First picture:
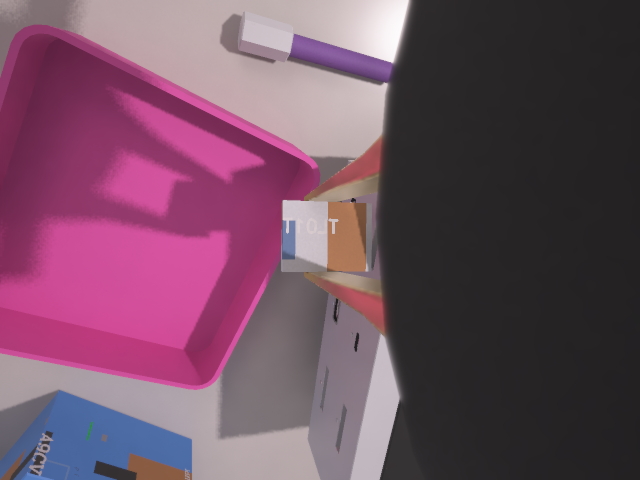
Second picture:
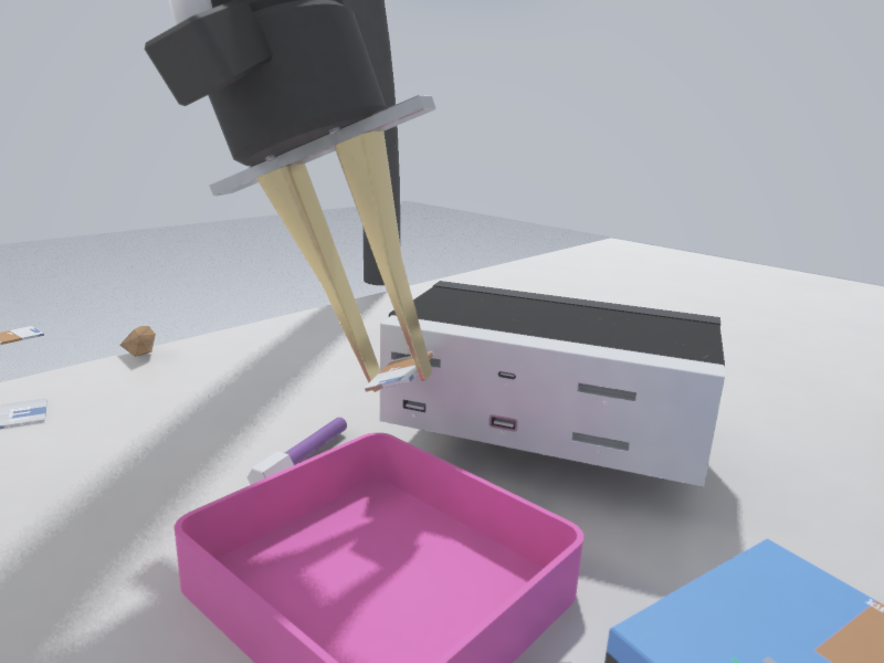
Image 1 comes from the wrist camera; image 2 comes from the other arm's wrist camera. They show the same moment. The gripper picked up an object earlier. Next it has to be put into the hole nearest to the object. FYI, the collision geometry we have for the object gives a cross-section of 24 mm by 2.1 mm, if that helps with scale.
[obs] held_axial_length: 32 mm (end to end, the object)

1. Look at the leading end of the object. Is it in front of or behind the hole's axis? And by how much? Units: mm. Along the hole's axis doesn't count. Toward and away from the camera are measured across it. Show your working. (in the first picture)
The first picture: leading end at [370, 237], hole at [376, 235]
The second picture: leading end at [412, 357], hole at [415, 359]
Let g be the gap along the axis, d the offset away from the first picture's camera, and s the offset downward in the first picture
s ≈ 0.8 mm
In the first picture it looks 1.9 mm out along the axis: 0.9 g + 0.44 d = 1.9
In the second picture it looks -1.8 mm across the axis (down is positive): 0.91 d + 0.43 s = -1.8
Solving: g = 3.3 mm, d = -2.4 mm
Answer: In front, 2.4 mm
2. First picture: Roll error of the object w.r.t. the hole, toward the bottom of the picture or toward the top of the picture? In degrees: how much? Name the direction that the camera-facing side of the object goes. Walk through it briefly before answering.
Across its leading end, its midline runs from [370, 271] to [371, 203]
Matched to the hole, that would run from [365, 267] to [376, 205]
So it's rolled about 23° toward the top of the picture
Answer: Up, 23 deg
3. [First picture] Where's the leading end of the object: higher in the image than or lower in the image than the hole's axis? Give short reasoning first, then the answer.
Leading end at [370, 237], hole at [376, 235]
Gap along the axis ≈ 3.3 mm
Pushed straight in, it lands at [379, 237]
Its miss has a component of 2.2 px toward the bottom of the picture
Scale that way ≈ 2.77 px/mm
Offset = 2.2 / 2.77 = 0.8 mm
Answer: Lower
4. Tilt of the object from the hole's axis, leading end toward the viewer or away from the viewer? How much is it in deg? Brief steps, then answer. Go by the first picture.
If it were straight, the object would be seen about 65° from end-on
It's seen about 68° from end-on
Its back end leans 68 - 65 = 3° away from the viewer, so its leading end points toward the viewer
Answer: Toward, 3 deg
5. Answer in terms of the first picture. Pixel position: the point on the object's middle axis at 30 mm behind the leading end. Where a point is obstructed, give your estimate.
[287, 236]
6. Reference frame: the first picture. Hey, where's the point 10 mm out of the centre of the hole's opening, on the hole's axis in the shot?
[351, 235]
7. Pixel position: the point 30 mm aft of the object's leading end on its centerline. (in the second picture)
[388, 383]
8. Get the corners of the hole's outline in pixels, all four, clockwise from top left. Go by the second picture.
[391, 351], [440, 360], [440, 368], [391, 359]
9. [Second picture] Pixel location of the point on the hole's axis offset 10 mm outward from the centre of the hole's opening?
[407, 366]
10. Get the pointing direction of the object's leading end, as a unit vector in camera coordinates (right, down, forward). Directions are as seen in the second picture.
[0.32, -0.35, 0.88]
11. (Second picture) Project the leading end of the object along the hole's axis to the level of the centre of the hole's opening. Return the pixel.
[415, 355]
